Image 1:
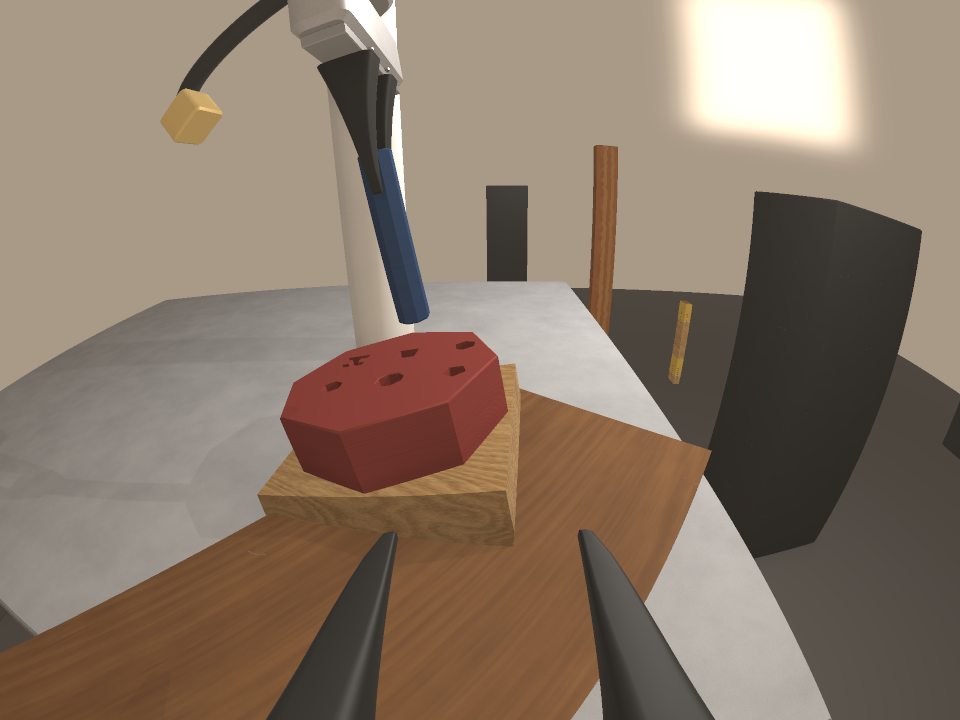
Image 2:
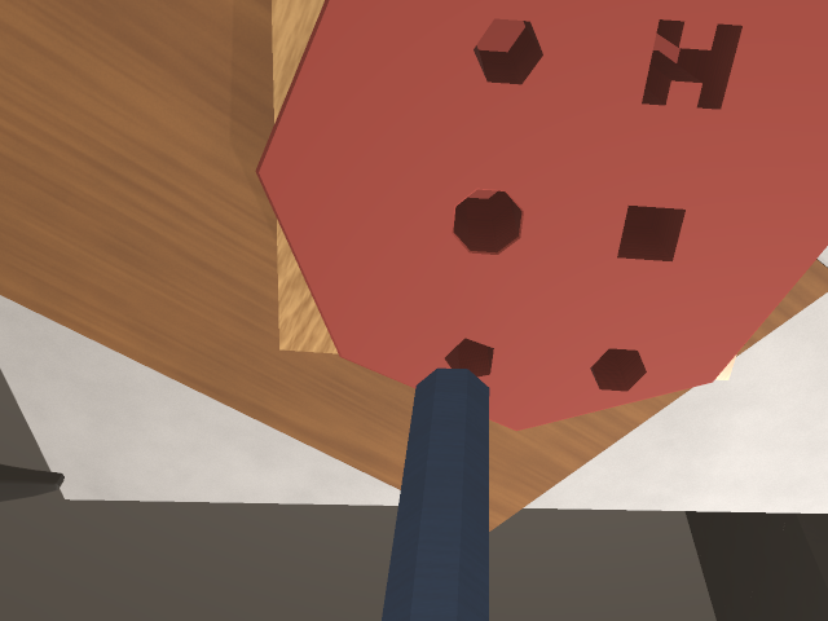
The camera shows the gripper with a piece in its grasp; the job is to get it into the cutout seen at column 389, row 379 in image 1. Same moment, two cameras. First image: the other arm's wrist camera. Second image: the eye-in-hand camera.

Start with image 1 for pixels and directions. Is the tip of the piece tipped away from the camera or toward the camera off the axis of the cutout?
away
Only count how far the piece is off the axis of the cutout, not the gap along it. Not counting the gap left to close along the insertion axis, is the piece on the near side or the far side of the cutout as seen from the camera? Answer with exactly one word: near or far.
near
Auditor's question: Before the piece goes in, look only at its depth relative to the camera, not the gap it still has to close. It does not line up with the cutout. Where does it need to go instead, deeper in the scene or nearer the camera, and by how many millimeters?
Deeper in the scene, 17.4 mm
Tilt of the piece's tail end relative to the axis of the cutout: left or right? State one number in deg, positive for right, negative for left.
-1
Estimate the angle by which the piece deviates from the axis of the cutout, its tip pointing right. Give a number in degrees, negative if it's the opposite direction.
1
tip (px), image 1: [415, 318]
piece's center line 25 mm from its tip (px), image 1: [404, 276]
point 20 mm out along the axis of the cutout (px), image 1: [380, 350]
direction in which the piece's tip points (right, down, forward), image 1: [0.19, 0.88, 0.43]
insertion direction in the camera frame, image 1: [0.19, 0.91, 0.37]
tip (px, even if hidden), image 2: [452, 396]
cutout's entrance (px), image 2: [487, 222]
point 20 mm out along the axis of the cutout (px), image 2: [492, 255]
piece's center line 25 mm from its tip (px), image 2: [447, 467]
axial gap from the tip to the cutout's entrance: 0.0375 m
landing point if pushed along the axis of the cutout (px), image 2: [449, 317]
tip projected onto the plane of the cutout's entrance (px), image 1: [430, 378]
